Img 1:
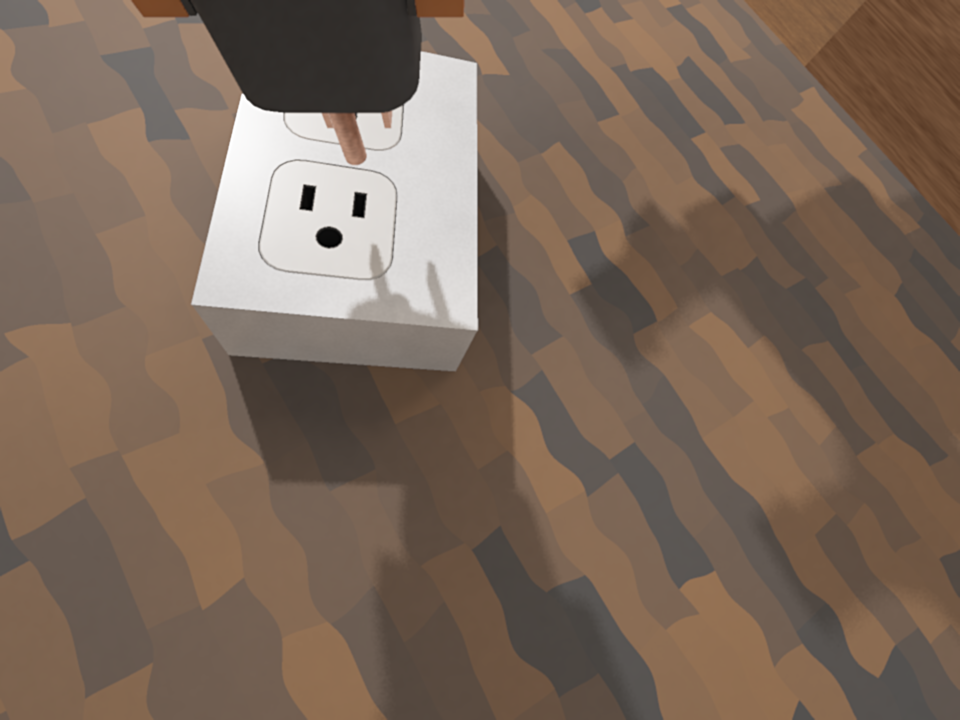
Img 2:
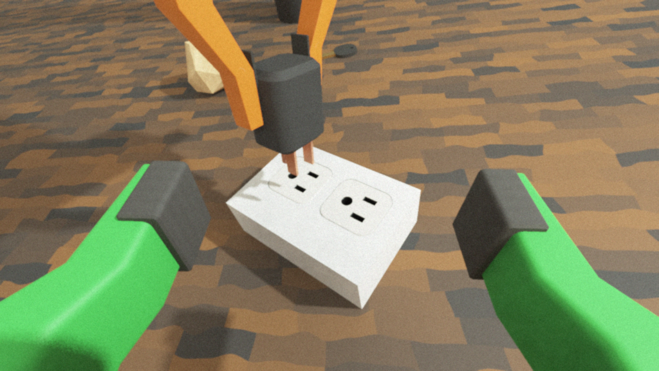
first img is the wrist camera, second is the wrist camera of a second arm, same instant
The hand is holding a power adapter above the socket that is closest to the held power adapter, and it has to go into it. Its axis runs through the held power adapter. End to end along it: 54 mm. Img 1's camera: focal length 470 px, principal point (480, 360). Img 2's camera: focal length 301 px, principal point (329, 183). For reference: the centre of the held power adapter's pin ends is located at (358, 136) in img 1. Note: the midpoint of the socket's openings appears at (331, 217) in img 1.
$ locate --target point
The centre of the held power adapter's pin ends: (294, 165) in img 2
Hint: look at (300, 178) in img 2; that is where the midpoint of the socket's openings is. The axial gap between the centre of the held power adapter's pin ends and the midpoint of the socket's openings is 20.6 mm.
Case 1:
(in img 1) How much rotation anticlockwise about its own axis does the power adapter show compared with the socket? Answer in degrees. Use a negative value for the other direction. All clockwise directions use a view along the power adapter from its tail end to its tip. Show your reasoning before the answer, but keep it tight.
Across its tip, its midline runs from (326, 136) to (391, 136)
Matched to the socket, that would run from (326, 136) to (391, 136)
So it's rolled about 0°
So: 0

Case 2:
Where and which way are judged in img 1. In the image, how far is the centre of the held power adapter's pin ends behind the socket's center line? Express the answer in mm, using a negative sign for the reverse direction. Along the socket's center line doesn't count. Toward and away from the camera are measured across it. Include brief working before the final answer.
Img 1: tip at (358, 136), socket at (331, 217)
Img 2: tip at (294, 165), socket at (300, 178)
Let g be the gap along the axis, d the offset away from img 1's camera, and s the offset to the right in img 1
s ≈ 7.2 mm
In img 1 it looks 17.0 mm out along the axis: 0.6 g + 0.8 d - 0.04 s = 17.0
In img 2 it looks 7.7 mm out along the axis: 0.7 g - 0.5 d - 0.51 s = 7.7
Solving: g = 20.6 mm, d = 6.1 mm
So: +6.1

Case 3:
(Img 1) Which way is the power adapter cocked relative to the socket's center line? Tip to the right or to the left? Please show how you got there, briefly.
Tip at (358, 136)
20 mm back along its center line: (331, 51)
If it were straight, that would be at (357, 50)
The difference has a component of 26.0 px to the left
At about 5.78 px/mm, that's 26.0 / 5.78 = 4.5 mm
Its tail end leans asin(4.5 / 20) = 13° that way, so its tip points to the right
So: Right
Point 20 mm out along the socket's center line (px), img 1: (325, 159)
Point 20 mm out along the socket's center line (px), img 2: (292, 154)
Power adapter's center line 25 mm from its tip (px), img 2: (288, 122)
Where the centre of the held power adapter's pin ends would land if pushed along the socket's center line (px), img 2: (302, 189)
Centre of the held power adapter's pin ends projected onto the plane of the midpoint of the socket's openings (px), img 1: (359, 198)
